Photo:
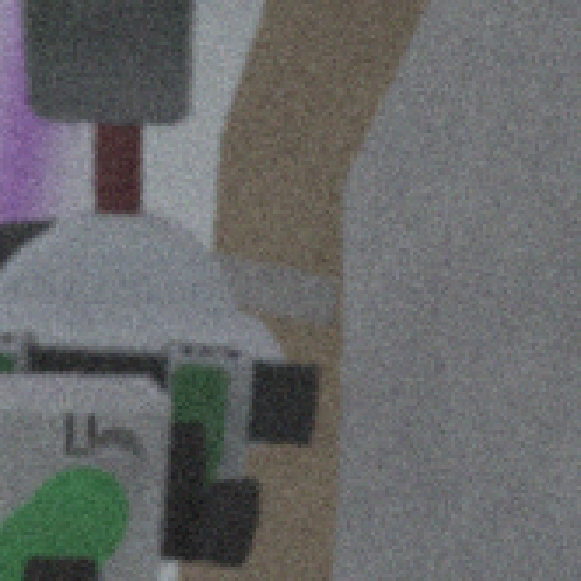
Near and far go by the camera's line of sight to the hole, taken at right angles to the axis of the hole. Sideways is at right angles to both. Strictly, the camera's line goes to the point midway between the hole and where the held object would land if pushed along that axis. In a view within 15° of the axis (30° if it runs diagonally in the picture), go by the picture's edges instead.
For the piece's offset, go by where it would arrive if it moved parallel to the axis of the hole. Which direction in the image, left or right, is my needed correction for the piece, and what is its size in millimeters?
Right, 1.3 mm
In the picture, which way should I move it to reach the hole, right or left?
right
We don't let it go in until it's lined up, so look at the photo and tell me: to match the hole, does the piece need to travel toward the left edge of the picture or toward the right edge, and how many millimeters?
Toward the right edge, 1.3 mm
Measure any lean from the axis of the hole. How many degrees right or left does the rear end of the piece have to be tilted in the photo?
19° right.
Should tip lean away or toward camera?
toward
